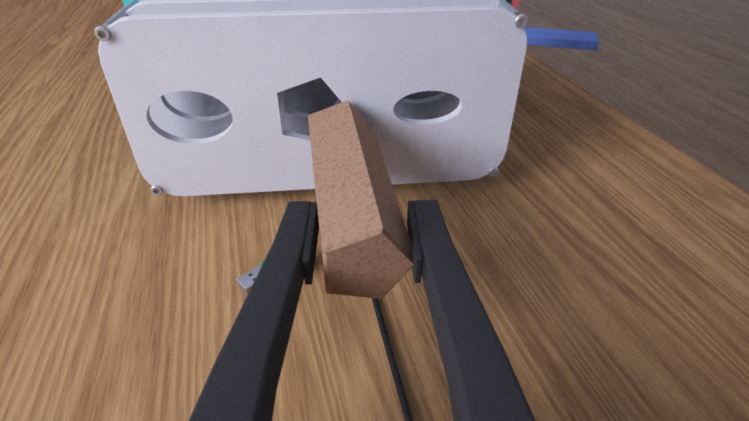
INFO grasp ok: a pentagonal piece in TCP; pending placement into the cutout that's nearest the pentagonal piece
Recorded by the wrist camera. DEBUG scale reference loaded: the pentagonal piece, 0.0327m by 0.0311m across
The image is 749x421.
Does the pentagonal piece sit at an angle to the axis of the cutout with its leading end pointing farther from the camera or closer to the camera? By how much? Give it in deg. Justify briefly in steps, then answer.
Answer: Leading end at [338, 131]
50 mm back along its center line: [350, 189]
If it were straight, that would be at [343, 190]
The difference has a component of 0.5 px closer to the camera
At about 2.04 px/mm, that's 0.5 / 2.04 = 0.2 mm
Its rear end leans asin(0.2 / 50) = 0° that way
Final answer: 0°

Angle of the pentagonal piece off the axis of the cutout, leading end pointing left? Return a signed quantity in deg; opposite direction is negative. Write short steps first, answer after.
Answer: Leading end at [338, 131]
50 mm back along its center line: [350, 189]
If it were straight, that would be at [343, 190]
The difference has a component of 7.3 px right
At about 2.49 px/mm, that's 7.3 / 2.49 = 2.9 mm
Its rear end leans asin(2.9 / 50) = 3° that way, so its leading end points left
Final answer: 3

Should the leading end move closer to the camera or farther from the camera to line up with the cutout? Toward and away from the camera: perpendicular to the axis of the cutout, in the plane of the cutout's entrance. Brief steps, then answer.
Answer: Leading end at [338, 131], cutout at [311, 113]
Gap along the axis ≈ 1.1 mm
Pushed straight in, it lands at [338, 130]
Its miss has a component of 17.7 px farther from the camera
Scale that way ≈ 1.89 px/mm
Offset = 17.7 / 1.89 = 9.4 mm
Final answer: closer

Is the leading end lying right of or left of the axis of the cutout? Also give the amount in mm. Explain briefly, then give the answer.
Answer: Leading end at [338, 131], cutout at [311, 113]
Gap along the axis ≈ 1.1 mm
Pushed straight in, it lands at [338, 130]
Its miss has a component of 26.4 px right
Scale that way ≈ 2.09 px/mm
Offset = 26.4 / 2.09 = 12.6 mm
Final answer: right, 12.6 mm
